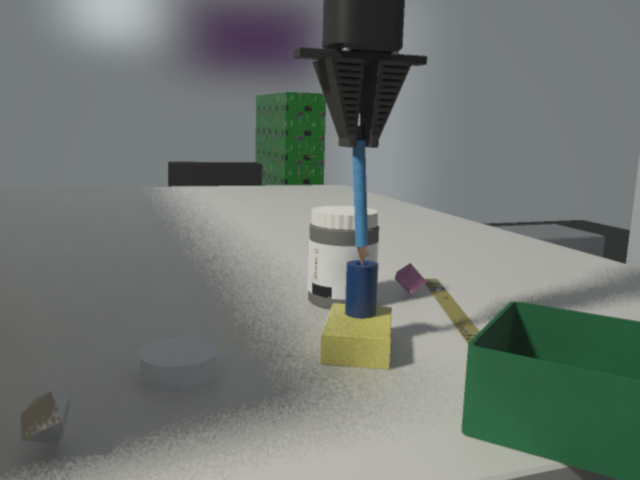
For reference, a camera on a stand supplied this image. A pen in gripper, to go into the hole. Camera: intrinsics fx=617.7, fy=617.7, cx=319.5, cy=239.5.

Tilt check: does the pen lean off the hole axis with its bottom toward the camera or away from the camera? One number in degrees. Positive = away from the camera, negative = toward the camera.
2

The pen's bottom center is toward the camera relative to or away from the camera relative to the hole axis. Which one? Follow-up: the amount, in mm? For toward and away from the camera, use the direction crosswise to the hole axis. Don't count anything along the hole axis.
Can't tell exactly from this view: somewhere between 18 mm toward and 4 mm toward. I'd look again from closer, or from another side.

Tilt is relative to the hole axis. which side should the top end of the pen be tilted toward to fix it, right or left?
right

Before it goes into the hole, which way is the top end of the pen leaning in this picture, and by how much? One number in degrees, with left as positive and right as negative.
4°
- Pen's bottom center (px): (362, 265)
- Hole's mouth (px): (362, 263)
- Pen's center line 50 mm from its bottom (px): (360, 195)
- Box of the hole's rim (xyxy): [356, 262, 368, 265]
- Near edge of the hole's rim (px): (362, 265)
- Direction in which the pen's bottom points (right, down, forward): [0.05, 0.97, 0.22]
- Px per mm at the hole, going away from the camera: 0.3
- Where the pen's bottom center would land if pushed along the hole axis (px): (362, 268)
